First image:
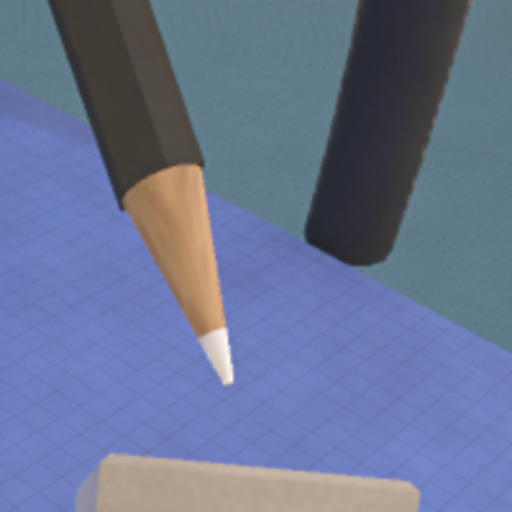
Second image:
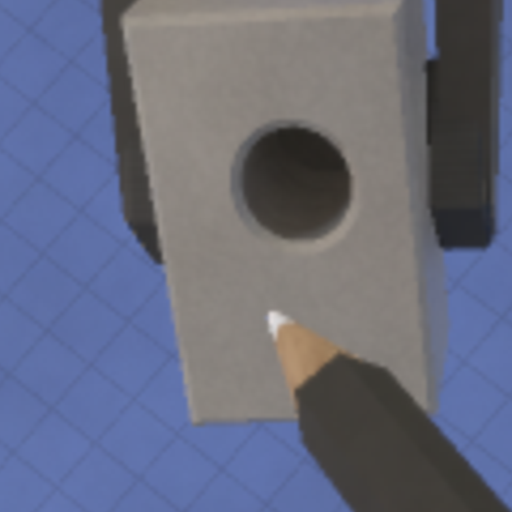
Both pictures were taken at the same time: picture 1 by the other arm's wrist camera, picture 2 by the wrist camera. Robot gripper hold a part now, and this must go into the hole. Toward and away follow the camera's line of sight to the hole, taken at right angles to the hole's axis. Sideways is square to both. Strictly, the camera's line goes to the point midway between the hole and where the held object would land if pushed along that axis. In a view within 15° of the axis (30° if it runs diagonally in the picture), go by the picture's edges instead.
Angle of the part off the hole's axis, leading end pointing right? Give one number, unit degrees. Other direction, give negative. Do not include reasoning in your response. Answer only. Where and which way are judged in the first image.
+25
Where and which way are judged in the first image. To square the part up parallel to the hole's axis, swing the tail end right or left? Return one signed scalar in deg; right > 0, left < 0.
+25
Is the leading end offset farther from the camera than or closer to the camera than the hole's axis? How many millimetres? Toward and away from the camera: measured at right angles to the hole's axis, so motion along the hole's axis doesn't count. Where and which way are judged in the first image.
9.5 mm farther
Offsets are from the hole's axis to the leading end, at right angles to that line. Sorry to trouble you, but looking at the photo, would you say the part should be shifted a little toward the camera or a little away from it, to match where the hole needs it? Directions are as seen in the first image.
toward
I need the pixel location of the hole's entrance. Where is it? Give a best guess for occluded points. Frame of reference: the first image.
(213, 478)
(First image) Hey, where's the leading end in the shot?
(229, 383)
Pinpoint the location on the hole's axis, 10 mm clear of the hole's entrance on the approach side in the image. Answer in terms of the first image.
(223, 374)
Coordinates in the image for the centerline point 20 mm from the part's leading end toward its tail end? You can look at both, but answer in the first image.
(167, 203)
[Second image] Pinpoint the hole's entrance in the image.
(295, 188)
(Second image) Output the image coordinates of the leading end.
(272, 315)
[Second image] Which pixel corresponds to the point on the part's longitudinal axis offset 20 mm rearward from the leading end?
(338, 397)
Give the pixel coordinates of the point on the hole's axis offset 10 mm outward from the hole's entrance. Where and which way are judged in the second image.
(283, 217)
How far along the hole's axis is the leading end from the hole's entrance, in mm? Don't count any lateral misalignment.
10.7 mm
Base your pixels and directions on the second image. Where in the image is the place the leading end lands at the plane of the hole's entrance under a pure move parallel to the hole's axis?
(285, 279)
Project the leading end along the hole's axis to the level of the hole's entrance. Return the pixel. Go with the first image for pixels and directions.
(219, 485)
